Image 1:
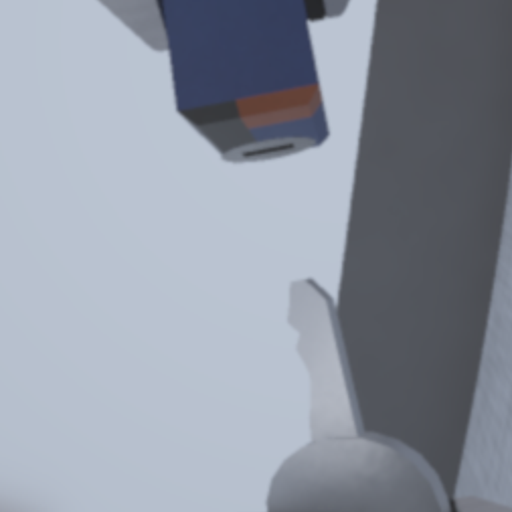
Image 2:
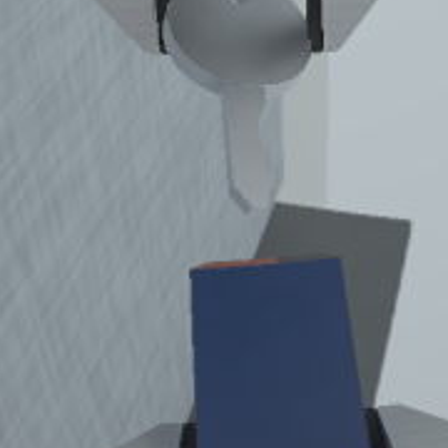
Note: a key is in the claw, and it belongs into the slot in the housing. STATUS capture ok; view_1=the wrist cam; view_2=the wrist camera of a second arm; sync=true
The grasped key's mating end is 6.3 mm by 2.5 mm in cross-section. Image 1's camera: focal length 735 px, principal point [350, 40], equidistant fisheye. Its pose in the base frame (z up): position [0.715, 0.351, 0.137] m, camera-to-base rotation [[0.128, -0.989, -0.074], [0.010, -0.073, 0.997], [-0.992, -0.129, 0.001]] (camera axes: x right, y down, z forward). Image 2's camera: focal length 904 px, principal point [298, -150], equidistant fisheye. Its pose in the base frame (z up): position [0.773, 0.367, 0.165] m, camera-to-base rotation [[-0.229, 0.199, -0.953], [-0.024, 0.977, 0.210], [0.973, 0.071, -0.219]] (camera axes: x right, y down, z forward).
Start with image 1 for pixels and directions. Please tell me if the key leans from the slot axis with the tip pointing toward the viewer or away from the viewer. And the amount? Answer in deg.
away, 2 deg
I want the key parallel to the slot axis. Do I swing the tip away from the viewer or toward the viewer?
toward
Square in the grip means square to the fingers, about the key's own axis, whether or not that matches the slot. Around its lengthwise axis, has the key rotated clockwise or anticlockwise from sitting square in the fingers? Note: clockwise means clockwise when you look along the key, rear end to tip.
anticlockwise
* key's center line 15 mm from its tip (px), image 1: [327, 398]
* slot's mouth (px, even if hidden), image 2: [276, 332]
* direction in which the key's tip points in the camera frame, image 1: [-0.22, -0.91, 0.35]
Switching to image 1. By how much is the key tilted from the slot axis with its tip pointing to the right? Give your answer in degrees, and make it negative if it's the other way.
-1
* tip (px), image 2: [256, 212]
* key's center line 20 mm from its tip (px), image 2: [243, 91]
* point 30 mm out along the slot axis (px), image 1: [313, 383]
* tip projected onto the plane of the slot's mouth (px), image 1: [276, 147]
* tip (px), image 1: [301, 280]
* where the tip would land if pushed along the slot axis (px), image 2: [267, 330]
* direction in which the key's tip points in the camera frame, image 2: [0.12, 0.60, -0.79]
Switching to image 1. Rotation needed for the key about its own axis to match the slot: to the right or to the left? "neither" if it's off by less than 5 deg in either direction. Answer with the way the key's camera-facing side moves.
right
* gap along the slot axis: 17 mm
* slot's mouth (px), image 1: [268, 150]
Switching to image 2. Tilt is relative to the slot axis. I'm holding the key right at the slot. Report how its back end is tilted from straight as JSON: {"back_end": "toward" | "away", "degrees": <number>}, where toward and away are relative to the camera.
{"back_end": "toward", "degrees": 2}
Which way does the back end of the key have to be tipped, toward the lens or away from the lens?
Away from the lens
